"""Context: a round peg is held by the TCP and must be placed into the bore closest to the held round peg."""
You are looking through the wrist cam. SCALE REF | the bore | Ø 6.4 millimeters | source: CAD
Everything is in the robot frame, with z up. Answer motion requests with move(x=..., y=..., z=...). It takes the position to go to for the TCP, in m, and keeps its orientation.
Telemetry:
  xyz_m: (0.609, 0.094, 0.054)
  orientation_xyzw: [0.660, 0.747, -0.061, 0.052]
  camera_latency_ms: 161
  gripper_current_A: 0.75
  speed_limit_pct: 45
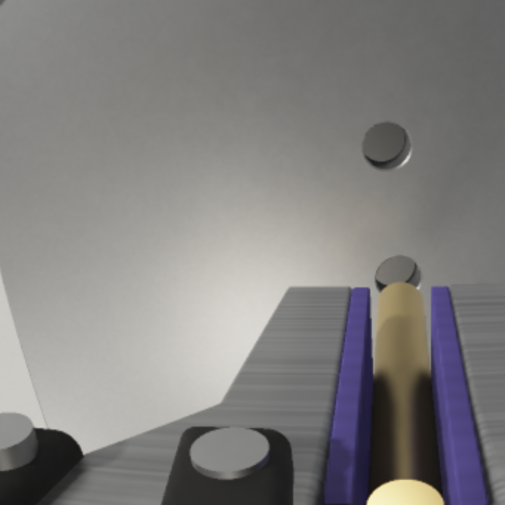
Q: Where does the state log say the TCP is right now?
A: (0.609, 0.094, 0.054)

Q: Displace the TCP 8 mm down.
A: move(x=0.609, y=0.094, z=0.046)
